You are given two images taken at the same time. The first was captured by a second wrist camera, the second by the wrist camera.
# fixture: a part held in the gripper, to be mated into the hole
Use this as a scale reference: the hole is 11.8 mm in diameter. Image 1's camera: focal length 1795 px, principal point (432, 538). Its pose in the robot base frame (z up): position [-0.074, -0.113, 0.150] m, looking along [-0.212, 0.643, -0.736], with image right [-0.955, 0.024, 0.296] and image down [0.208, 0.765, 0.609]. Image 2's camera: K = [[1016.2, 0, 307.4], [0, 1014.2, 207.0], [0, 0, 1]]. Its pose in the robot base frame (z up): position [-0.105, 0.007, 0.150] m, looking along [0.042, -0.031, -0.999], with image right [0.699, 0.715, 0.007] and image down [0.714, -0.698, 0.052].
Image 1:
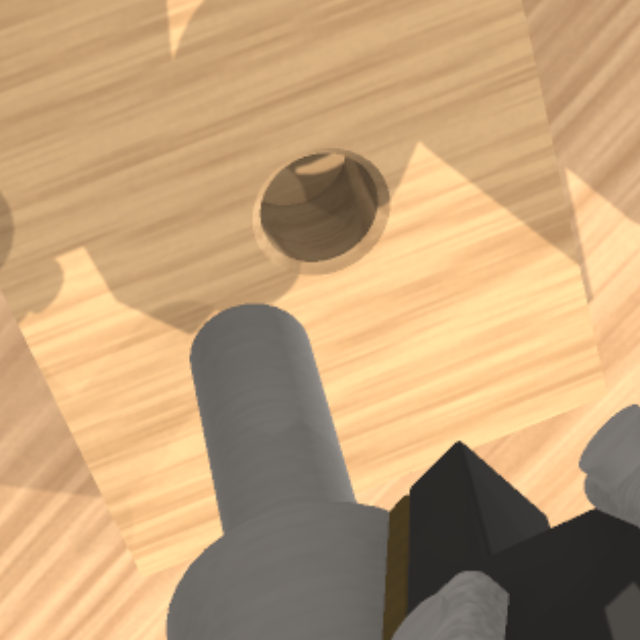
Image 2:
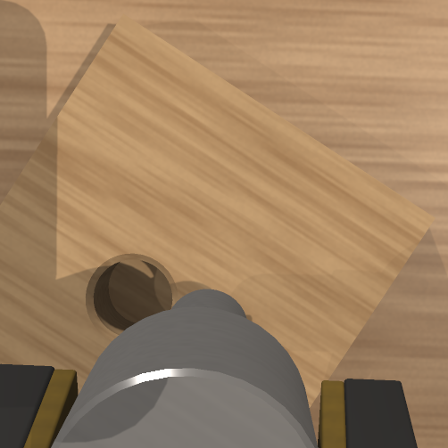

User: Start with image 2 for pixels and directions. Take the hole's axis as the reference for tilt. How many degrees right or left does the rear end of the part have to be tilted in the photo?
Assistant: 3.4° left.
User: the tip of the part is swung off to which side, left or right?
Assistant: left
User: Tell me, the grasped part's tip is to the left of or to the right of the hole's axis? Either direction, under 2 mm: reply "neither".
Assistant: Right
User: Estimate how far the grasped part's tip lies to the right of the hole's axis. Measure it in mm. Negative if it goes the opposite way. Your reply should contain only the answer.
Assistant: 12
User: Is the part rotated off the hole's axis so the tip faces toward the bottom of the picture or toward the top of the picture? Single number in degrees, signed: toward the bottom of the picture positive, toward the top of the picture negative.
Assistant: -3.9
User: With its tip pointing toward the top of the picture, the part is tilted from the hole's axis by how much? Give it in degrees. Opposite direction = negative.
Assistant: 3.9
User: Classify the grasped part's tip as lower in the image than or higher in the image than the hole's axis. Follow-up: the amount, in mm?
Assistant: Lower, 3 mm
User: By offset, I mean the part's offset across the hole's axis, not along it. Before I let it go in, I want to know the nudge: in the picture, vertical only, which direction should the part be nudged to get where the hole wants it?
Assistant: Up
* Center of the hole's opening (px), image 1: (322, 213)
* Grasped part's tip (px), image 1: (250, 355)
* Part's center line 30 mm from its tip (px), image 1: (299, 557)
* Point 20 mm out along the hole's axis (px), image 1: (378, 320)
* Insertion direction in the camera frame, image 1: [-0.30, -0.61, 0.74]
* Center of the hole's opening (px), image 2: (131, 299)
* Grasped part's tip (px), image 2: (207, 329)
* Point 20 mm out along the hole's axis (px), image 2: (106, 321)
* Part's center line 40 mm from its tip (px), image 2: (194, 426)
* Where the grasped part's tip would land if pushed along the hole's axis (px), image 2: (214, 316)
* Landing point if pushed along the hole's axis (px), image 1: (224, 293)
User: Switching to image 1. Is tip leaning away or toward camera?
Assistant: away
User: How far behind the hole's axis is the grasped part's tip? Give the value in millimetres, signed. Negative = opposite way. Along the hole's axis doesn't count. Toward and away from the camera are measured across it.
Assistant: 4
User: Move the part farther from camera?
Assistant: No
